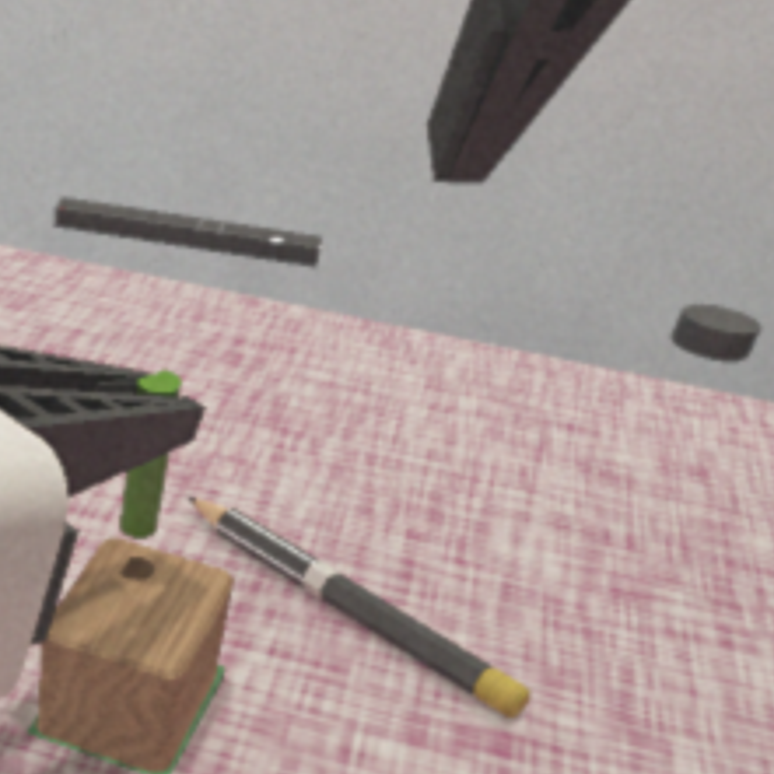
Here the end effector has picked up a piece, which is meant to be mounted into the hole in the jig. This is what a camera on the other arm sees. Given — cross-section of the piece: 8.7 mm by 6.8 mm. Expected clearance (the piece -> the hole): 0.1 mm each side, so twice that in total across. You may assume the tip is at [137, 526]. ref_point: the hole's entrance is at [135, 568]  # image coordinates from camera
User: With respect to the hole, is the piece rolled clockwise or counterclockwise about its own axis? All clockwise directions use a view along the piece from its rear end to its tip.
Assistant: clockwise
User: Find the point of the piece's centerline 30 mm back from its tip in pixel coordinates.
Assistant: [155, 407]
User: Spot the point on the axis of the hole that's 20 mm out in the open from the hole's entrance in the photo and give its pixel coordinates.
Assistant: [144, 493]
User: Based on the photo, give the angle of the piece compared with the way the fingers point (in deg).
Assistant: 73°
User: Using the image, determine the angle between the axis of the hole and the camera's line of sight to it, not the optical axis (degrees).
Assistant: 52°
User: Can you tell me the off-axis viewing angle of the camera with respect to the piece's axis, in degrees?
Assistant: 52°
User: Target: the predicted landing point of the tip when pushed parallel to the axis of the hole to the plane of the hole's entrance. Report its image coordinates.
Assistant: [132, 571]
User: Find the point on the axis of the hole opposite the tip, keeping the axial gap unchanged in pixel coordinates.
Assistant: [140, 523]
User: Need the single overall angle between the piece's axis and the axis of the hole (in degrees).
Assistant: 3°
